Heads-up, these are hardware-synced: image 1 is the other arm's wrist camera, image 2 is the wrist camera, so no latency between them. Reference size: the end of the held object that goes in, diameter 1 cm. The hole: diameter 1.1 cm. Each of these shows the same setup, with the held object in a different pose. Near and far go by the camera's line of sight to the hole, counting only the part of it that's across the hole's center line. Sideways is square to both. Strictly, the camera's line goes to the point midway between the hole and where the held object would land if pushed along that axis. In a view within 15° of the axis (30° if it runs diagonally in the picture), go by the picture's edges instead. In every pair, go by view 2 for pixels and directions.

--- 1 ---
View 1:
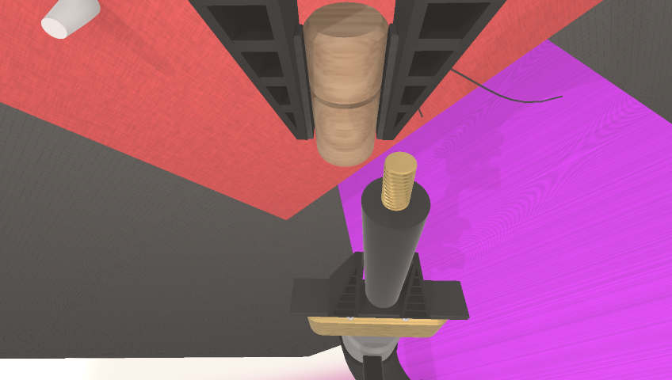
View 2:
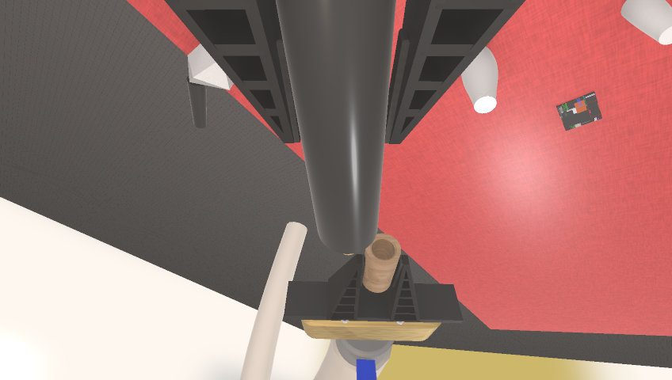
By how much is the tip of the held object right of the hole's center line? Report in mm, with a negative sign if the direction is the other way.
-16.2
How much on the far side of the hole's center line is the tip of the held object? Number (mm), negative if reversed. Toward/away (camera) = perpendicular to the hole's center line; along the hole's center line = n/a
-4.9
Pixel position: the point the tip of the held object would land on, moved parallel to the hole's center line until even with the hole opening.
(348, 251)

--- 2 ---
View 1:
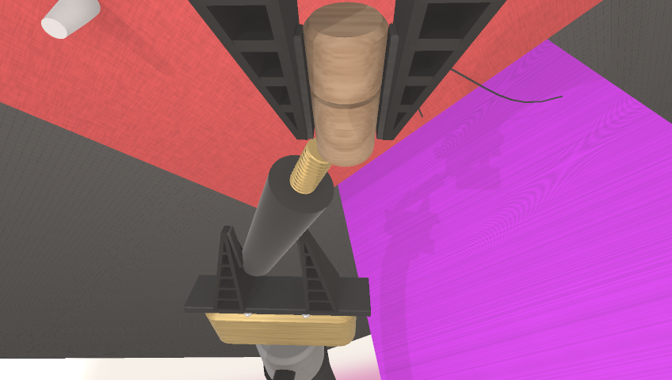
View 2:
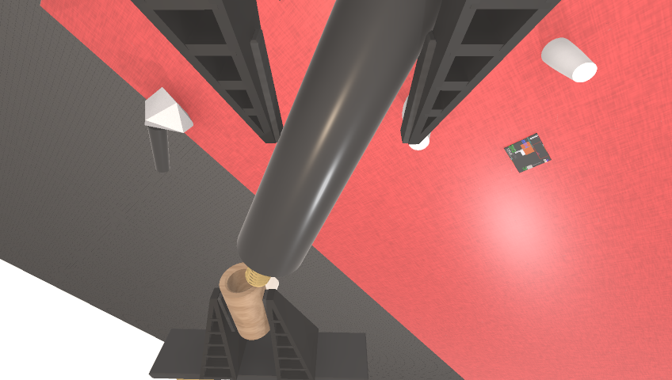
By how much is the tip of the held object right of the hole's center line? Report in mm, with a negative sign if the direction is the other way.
6.1
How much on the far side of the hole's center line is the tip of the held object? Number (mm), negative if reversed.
-3.4
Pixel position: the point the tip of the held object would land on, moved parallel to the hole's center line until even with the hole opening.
(258, 279)

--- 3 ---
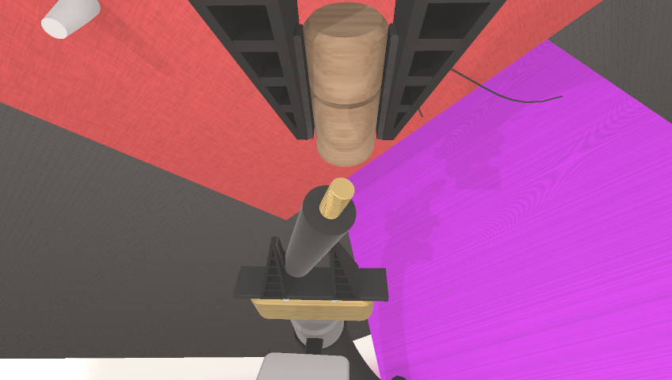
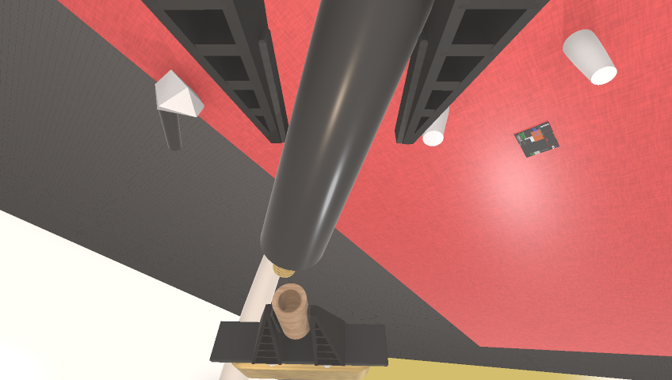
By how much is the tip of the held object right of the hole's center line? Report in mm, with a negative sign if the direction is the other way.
2.0
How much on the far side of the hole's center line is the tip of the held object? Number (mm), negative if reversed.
2.3
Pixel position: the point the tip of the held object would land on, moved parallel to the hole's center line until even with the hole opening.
(292, 293)

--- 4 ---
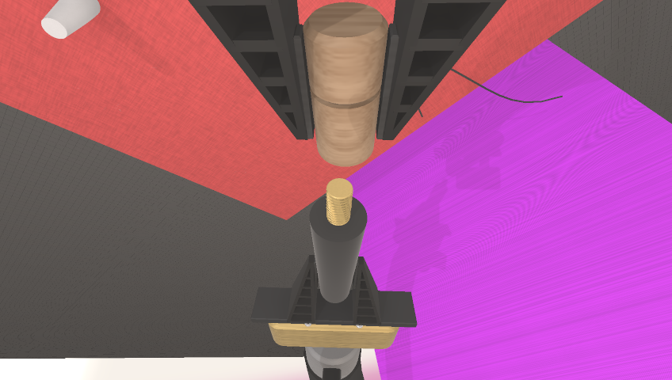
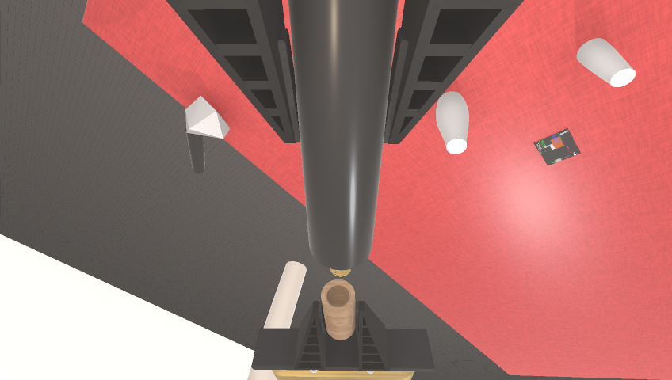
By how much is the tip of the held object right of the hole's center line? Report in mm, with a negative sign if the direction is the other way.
2.1
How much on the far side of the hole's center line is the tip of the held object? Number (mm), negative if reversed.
0.4
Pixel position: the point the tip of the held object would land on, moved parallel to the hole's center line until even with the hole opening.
(342, 293)

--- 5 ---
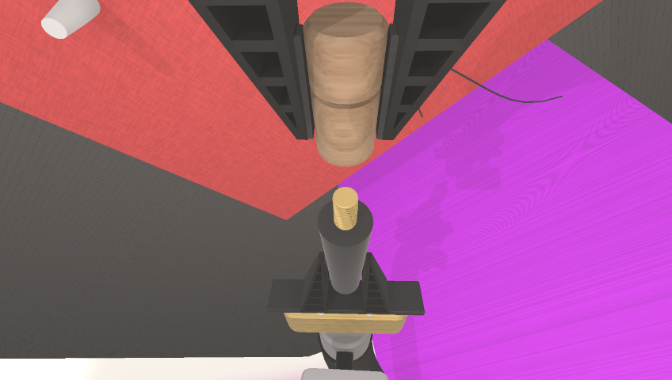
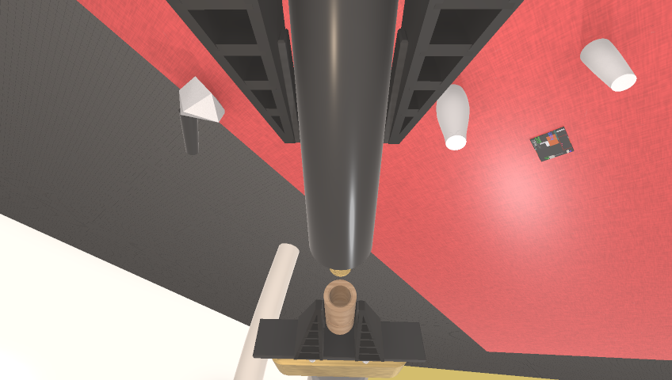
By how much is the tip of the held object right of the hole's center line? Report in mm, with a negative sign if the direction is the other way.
0.0
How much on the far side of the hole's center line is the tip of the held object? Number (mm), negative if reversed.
0.0
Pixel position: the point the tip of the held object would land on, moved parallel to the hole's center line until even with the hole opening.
(340, 294)
